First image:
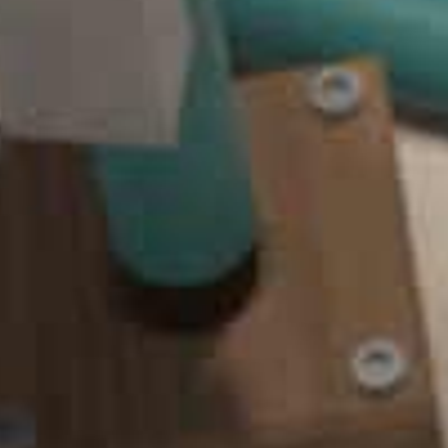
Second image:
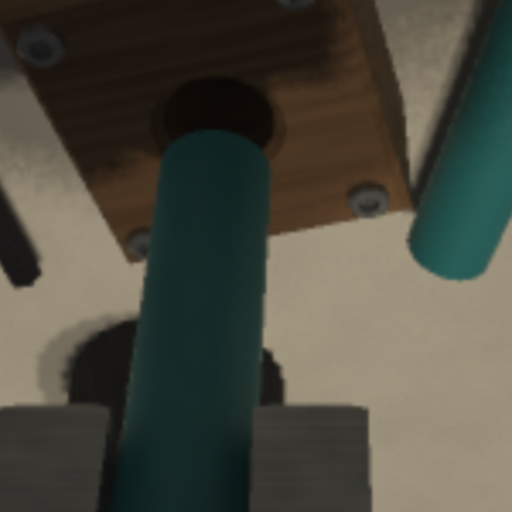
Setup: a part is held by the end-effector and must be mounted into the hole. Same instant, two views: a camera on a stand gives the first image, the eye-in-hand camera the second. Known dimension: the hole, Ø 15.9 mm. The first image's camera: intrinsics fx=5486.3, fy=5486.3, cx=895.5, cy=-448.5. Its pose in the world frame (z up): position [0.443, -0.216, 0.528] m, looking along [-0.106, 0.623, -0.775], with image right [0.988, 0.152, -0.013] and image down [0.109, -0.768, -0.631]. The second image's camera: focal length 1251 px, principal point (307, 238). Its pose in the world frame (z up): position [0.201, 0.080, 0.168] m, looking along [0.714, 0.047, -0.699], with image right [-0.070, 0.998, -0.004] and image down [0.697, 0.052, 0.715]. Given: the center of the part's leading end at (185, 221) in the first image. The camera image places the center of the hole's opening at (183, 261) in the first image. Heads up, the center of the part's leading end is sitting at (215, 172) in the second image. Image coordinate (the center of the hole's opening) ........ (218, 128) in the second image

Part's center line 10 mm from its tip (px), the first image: (173, 170)
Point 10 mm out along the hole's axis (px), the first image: (172, 210)
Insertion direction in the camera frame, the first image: [0.01, 0.63, 0.78]
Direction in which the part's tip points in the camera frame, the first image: [0.01, 0.62, 0.78]
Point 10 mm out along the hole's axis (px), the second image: (214, 177)
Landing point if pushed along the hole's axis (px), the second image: (218, 134)
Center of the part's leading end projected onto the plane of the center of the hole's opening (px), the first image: (193, 262)
